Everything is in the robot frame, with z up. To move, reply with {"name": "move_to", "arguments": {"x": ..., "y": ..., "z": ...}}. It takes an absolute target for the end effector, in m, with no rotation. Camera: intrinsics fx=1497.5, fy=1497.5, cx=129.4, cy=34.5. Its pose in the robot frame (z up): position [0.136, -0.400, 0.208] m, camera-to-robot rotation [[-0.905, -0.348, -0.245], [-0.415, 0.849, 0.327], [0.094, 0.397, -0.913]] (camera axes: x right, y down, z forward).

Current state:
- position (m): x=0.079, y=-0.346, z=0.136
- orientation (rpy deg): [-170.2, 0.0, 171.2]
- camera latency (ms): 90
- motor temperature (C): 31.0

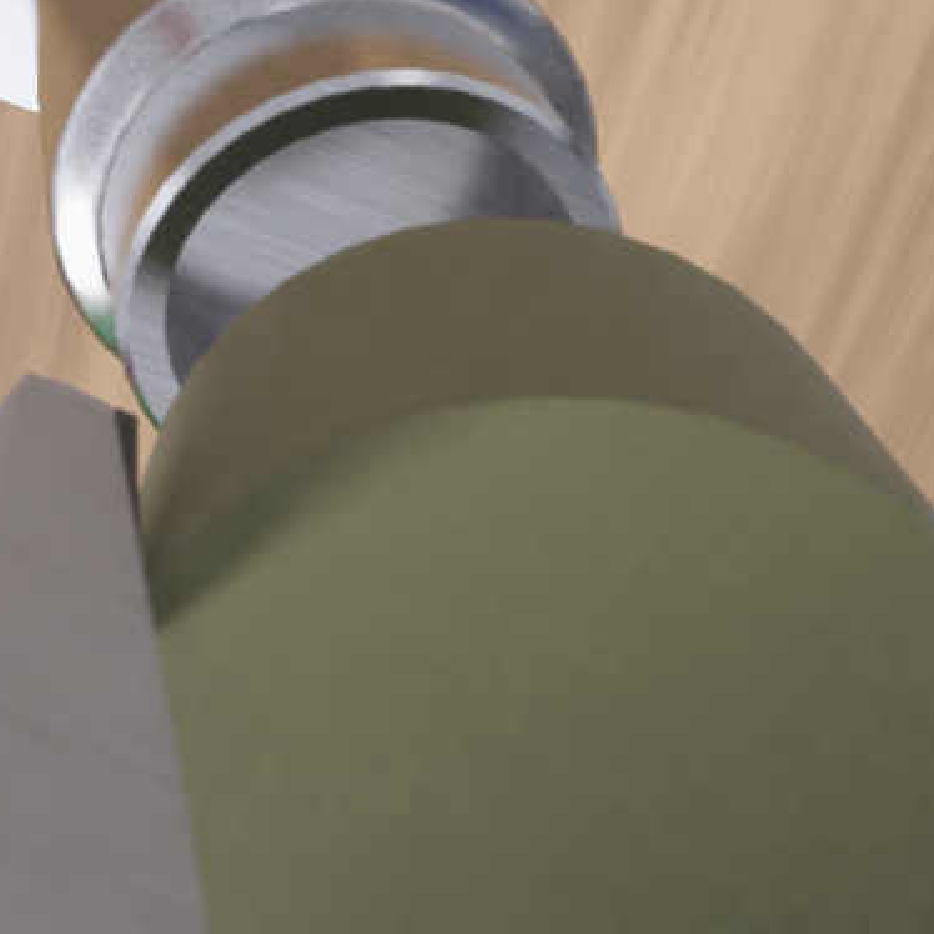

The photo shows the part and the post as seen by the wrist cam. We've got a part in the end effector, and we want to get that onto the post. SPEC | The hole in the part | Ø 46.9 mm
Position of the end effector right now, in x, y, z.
x=0.079, y=-0.346, z=0.136
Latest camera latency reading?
90 ms
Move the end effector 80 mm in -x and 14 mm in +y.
{"name": "move_to", "arguments": {"x": -0.001, "y": -0.332, "z": 0.136}}
